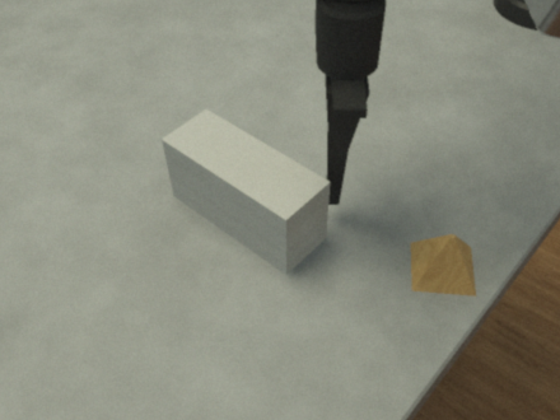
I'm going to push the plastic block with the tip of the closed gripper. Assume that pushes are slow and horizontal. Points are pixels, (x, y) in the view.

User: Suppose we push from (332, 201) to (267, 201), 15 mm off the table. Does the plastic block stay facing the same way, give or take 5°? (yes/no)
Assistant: no
